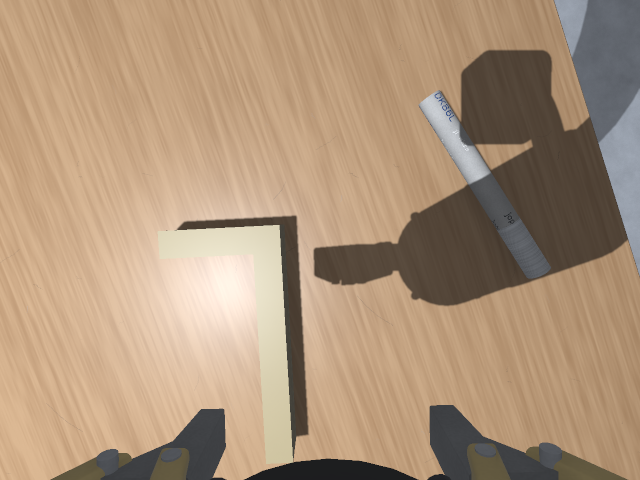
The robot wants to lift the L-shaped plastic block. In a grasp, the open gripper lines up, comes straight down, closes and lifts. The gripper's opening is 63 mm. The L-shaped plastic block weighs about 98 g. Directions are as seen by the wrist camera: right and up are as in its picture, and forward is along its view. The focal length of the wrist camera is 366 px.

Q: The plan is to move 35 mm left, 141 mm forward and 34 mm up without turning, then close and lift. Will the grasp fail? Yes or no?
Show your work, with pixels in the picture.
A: Open fingertips: (228, 275) and (318, 273)
Their height above the table: 6 mm
Way in: clear.
The fingers overlap it by 22 mm from their tips.
Width at the pads: 17 mm
Once gripped, the pads press on it head-on.
Weight: about 98 g
Center of mass: (258, 312), 27 mm horizontally from the middle of where it's gripped
The pads can hold that.
Answer: No
